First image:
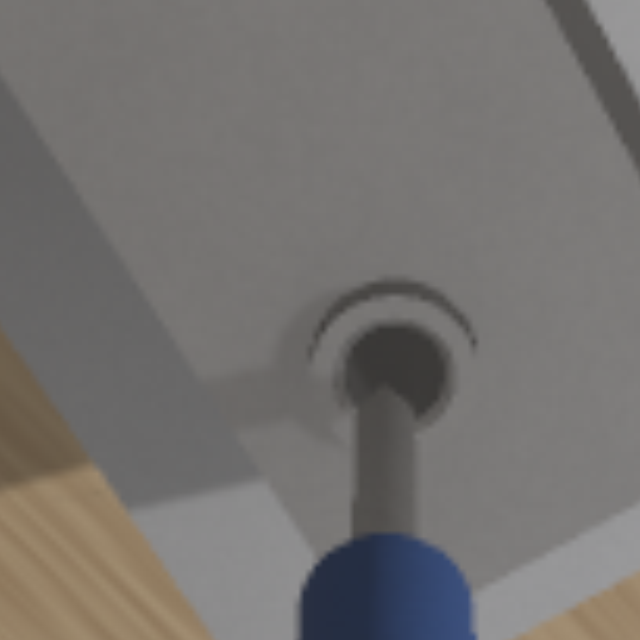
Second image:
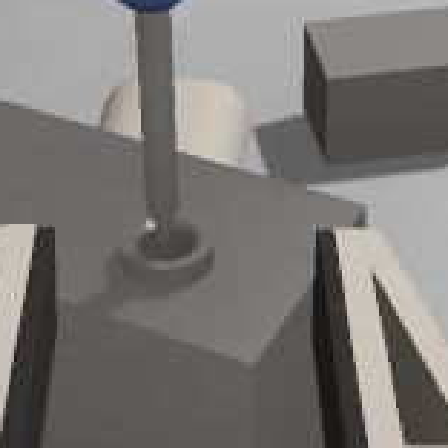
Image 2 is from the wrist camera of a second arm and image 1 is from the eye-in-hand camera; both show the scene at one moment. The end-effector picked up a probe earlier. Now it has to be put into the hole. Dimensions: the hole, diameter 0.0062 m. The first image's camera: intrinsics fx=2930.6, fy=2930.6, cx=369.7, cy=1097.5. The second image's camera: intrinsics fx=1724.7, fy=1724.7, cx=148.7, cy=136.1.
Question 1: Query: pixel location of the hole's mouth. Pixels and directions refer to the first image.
x=394, y=378

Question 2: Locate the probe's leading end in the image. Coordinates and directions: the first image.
x=384, y=389

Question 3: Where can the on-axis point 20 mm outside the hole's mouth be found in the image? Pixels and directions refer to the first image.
x=396, y=508

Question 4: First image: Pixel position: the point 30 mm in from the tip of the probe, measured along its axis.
x=385, y=596

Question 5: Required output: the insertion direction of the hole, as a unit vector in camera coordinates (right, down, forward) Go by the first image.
[0.00, -0.56, 0.83]

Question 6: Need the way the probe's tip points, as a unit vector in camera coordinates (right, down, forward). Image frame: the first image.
[0.00, -0.56, 0.83]

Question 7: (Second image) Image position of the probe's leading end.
x=164, y=243

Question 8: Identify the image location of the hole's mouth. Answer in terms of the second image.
x=166, y=239

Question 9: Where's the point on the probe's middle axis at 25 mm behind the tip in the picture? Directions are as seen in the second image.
x=154, y=46

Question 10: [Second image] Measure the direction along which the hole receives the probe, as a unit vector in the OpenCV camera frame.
[0.04, 0.81, 0.58]

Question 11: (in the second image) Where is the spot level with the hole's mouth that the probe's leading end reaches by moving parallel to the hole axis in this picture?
x=164, y=244

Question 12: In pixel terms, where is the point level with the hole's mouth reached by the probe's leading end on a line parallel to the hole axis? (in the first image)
x=384, y=389

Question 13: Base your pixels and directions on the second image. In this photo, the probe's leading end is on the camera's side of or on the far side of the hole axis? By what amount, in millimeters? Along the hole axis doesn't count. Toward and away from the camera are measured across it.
camera's side, 0.9 mm

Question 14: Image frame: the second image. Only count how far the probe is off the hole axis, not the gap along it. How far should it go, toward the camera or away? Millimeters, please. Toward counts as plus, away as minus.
-0.9 mm

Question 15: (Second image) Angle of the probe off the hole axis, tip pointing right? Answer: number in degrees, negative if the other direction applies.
0

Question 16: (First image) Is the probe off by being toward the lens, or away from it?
Away from the lens, 0.6 mm.

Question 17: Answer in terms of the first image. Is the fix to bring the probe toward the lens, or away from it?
Toward the lens, 0.6 mm.

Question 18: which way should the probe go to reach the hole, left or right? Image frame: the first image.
right

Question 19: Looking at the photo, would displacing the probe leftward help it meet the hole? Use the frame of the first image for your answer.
No
